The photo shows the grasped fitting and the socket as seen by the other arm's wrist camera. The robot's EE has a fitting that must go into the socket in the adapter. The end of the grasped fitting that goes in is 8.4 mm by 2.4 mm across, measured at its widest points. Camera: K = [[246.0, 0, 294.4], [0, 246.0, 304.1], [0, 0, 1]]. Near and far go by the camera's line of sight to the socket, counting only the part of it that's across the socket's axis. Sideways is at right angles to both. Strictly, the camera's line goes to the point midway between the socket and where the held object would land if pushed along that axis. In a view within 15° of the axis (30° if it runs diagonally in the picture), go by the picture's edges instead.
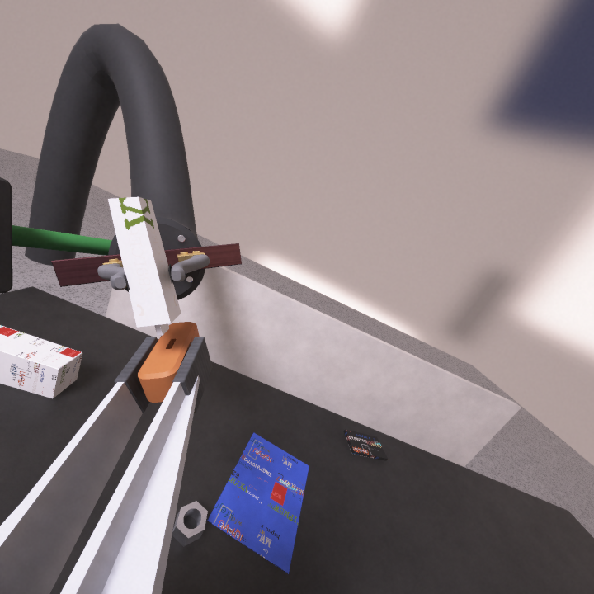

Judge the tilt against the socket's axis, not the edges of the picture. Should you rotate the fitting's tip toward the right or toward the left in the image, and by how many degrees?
Toward the right, 3°
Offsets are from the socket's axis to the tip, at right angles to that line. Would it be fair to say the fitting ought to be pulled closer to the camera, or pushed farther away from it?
pushed
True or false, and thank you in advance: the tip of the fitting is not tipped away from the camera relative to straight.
True
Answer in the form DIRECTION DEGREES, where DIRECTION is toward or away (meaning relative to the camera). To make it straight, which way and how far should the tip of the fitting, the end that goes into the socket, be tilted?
away 11
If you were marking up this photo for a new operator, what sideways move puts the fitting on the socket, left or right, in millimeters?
Right, 1.6 mm
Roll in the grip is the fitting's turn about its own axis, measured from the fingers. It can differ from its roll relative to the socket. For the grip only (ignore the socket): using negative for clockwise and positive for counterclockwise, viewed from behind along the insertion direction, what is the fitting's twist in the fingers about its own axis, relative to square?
-18°
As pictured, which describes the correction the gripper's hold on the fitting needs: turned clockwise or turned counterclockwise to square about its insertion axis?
It needs to be turned counterclockwise.
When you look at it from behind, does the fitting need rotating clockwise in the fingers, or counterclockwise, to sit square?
counterclockwise
